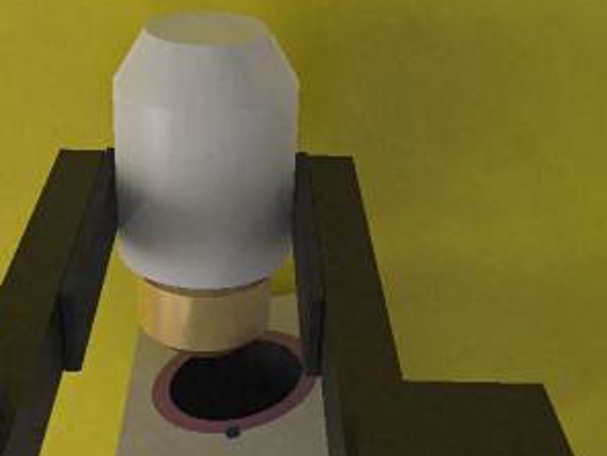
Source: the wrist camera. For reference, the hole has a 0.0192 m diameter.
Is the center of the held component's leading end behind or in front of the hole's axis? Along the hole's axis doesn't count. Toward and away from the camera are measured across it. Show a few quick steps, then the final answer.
Tip at (204, 331), hole at (235, 377)
Gap along the axis ≈ 4.9 mm
Pushed straight in, it lands at (211, 359)
Its miss has a component of 23.5 px away from the viewer
Scale that way ≈ 3.93 px/mm
Offset = 23.5 / 3.93 = 6.0 mm
So: behind

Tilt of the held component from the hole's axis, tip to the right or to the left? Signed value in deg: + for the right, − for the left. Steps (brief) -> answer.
Tip at (204, 331)
30 mm back along its center line: (205, 137)
If it were straight, that would be at (159, 141)
The difference has a component of 45.7 px to the right
At about 7.6 px/mm, that's 45.7 / 7.6 = 6.0 mm
Its rear end leans asin(6.0 / 30) = 12° that way, so its tip points to the left
So: -12

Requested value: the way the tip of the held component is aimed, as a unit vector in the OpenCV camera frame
[-0.02, 0.90, 0.43]

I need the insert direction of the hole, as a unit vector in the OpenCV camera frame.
[0.18, 0.89, 0.43]
